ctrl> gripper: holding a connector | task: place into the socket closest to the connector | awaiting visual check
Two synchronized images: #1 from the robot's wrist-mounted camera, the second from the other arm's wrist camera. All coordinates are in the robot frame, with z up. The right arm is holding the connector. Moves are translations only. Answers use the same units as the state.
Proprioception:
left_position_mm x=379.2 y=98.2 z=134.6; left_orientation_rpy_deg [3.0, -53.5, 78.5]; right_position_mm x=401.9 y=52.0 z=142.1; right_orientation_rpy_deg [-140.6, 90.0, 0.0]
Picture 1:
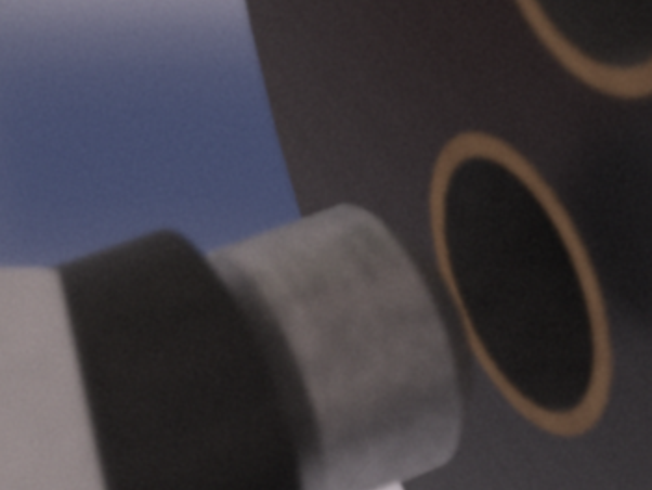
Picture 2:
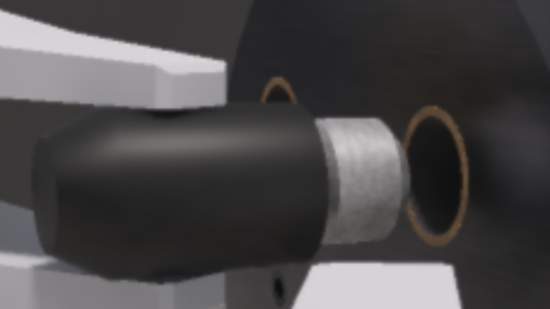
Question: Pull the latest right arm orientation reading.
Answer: [-140.6, 90.0, 0.0]
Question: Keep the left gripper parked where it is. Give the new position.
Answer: x=379.2 y=98.2 z=134.6
